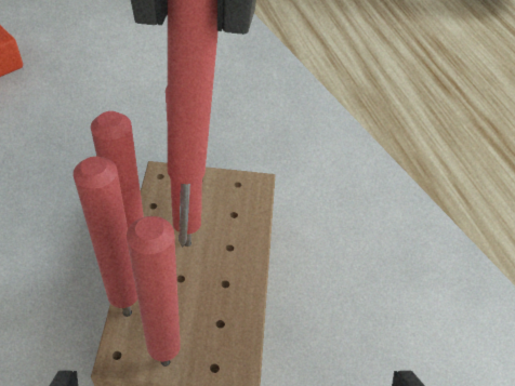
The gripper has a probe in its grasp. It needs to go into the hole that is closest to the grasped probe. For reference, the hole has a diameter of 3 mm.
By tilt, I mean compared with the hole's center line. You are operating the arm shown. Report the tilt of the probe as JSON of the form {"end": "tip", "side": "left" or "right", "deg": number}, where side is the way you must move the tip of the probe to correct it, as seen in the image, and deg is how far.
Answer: {"end": "tip", "side": "right", "deg": 3}

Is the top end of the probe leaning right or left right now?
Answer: Right

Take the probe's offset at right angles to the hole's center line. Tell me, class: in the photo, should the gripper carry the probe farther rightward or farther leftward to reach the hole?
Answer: It should carry it farther leftward.

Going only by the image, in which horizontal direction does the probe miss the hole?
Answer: Rightward

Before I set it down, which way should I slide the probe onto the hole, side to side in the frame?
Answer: Left
